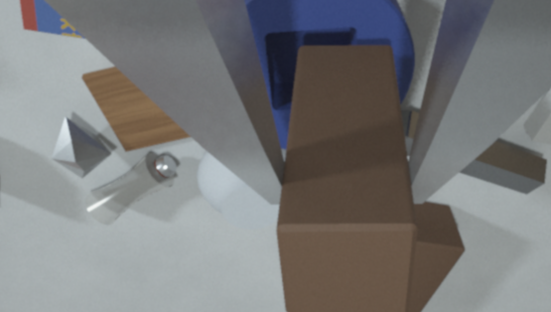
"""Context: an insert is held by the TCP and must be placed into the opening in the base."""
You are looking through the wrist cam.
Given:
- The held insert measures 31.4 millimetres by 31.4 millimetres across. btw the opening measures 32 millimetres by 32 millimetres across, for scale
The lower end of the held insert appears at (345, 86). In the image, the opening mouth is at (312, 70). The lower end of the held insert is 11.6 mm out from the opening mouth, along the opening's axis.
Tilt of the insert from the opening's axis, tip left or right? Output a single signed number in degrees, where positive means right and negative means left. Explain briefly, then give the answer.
Tip at (345, 86)
50 mm back along its center line: (346, 174)
If it were straight, that would be at (368, 183)
The difference has a component of 19.7 px left
At about 3.48 px/mm, that's 19.7 / 3.48 = 5.7 mm
Its tail end leans asin(5.7 / 50) = 7° that way, so its tip points right
So: 7
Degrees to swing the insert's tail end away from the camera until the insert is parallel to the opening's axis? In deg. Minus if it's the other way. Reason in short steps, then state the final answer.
Tip at (345, 86)
50 mm back along its center line: (346, 174)
If it were straight, that would be at (368, 183)
The difference has a component of 12.0 px closer to the camera
At about 2.54 px/mm, that's 12.0 / 2.54 = 4.7 mm
Its tail end leans asin(4.7 / 50) = 5° that way, so its tip points farther from the camera
So: 5
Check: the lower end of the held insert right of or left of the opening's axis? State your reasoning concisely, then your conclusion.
Tip at (345, 86), opening at (312, 70)
Gap along the axis ≈ 11.6 mm
Pushed straight in, it lands at (341, 68)
Its miss has a component of 28.8 px right
Scale that way ≈ 2.77 px/mm
Offset = 28.8 / 2.77 = 10.4 mm
So: Right
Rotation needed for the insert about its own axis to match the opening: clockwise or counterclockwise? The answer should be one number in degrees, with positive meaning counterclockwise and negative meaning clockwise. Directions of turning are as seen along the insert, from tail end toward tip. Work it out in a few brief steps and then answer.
Across its tip, its midline runs from (304, 86) to (387, 85)
Matched to the opening, that would run from (304, 86) to (387, 85)
So it's rolled about 0°
So: 0
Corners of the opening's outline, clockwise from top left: (263, 33), (357, 26), (356, 104), (272, 110)
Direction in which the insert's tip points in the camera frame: [0.00, -0.67, 0.74]
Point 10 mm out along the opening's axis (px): (315, 86)
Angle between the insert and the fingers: 57°
